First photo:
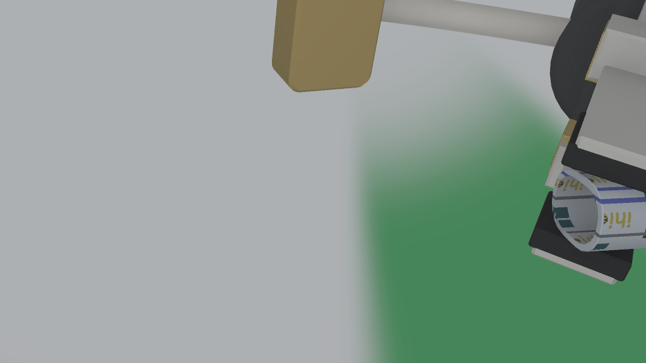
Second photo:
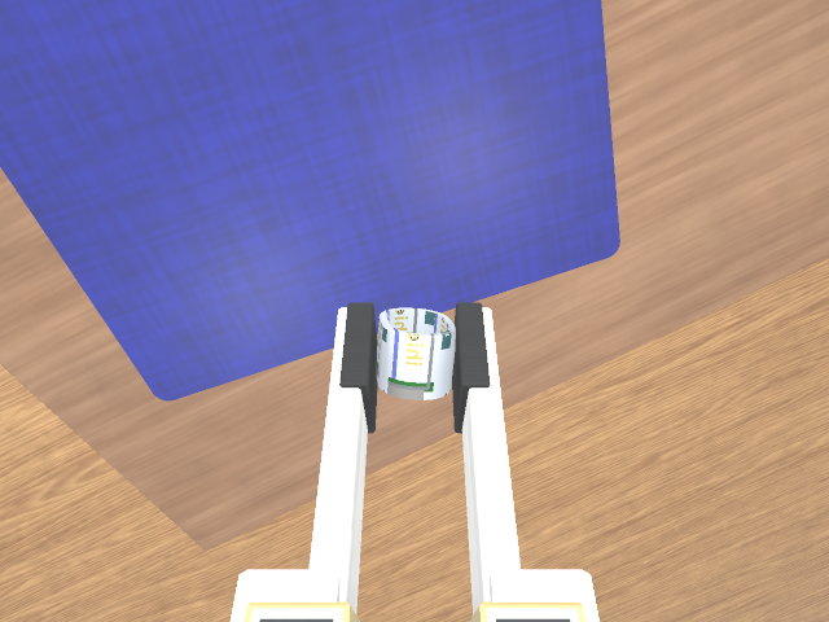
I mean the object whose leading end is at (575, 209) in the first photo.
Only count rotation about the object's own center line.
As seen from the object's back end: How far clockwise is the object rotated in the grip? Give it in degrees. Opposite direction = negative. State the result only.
10.4
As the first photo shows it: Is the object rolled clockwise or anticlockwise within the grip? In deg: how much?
10.4° anticlockwise
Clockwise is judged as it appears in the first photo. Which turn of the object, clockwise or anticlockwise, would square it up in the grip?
clockwise
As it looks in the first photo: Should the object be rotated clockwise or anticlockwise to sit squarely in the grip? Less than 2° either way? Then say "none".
clockwise
